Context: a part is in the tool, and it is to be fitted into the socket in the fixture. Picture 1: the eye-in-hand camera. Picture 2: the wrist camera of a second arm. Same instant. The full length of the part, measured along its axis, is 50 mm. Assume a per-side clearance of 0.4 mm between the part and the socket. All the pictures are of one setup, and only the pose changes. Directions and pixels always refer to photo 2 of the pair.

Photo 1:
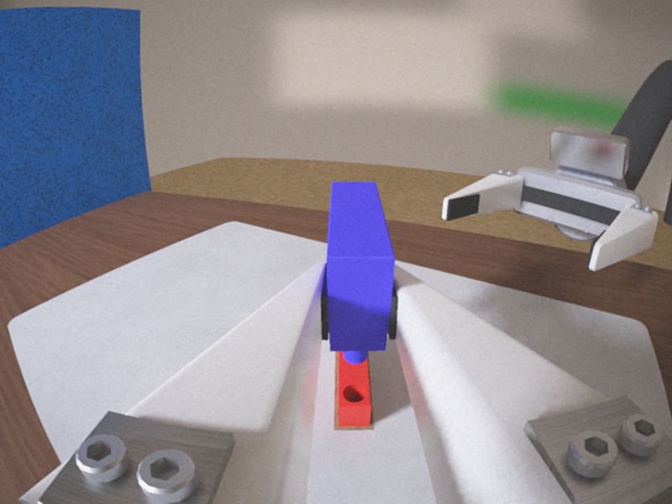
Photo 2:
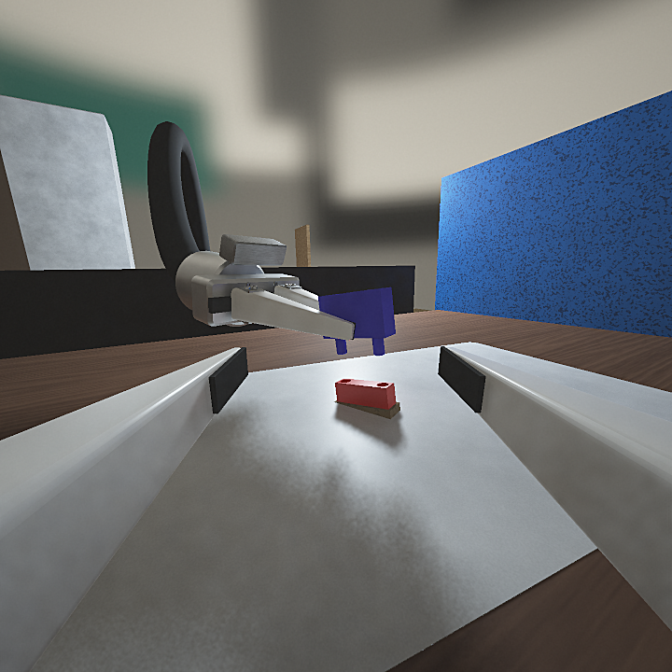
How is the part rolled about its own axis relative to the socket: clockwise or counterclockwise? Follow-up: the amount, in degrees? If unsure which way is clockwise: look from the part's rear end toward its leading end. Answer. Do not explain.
0°
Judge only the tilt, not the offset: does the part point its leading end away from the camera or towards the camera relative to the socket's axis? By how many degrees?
0°
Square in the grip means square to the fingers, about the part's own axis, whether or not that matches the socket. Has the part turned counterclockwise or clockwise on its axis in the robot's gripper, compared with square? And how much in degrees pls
0°
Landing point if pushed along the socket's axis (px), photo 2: (363,382)

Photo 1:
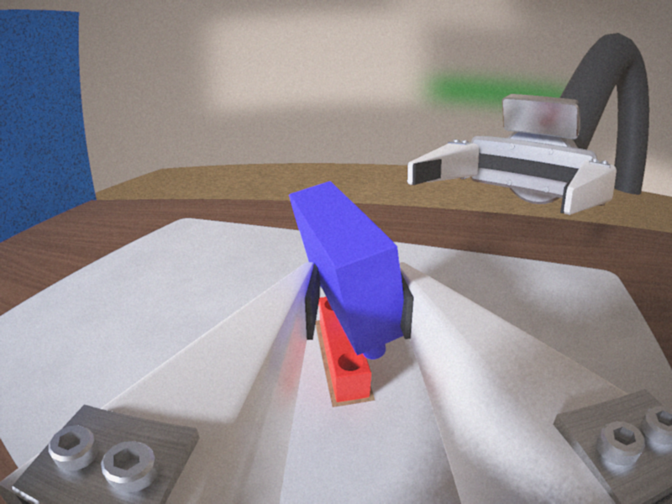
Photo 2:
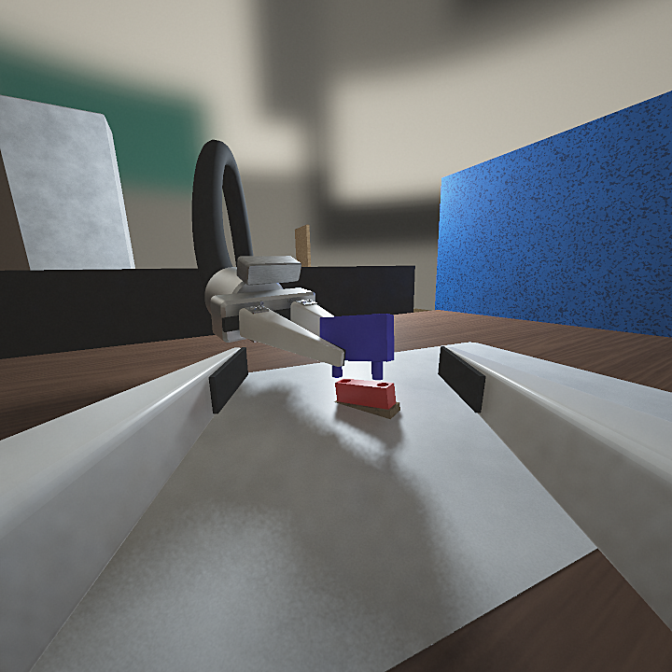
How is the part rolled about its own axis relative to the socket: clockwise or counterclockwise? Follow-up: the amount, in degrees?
Counterclockwise, 9°
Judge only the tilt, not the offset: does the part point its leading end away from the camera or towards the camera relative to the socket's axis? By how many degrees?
Towards, 9°
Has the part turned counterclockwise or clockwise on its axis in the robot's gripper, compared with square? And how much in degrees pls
Counterclockwise, 20°
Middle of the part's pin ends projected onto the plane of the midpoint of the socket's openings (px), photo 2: (357,384)

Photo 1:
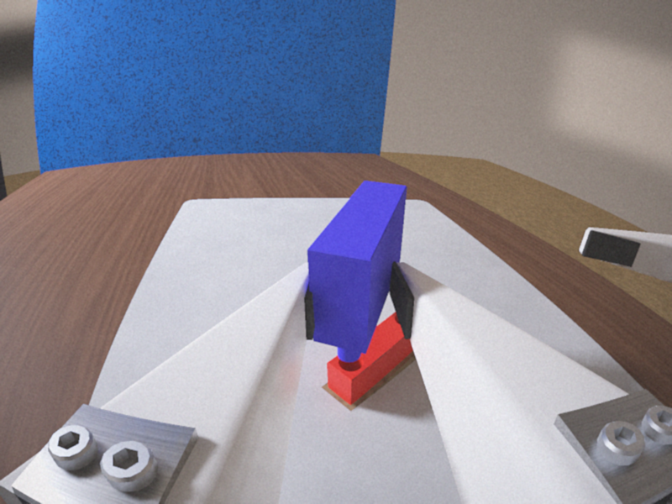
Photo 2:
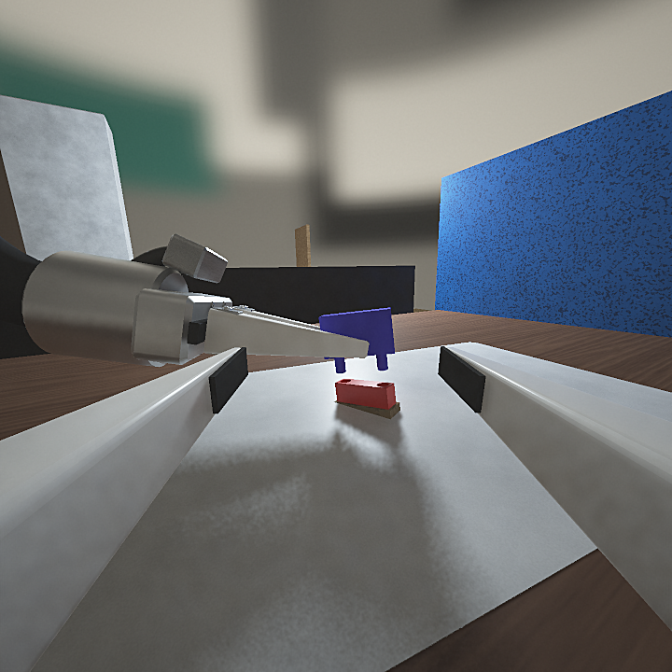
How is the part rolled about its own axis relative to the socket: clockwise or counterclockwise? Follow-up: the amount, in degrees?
Counterclockwise, 26°
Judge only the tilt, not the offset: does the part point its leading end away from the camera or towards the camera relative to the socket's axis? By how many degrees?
0°
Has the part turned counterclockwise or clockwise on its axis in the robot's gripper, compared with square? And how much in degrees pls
Clockwise, 19°
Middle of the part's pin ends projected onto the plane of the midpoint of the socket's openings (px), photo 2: (362,379)
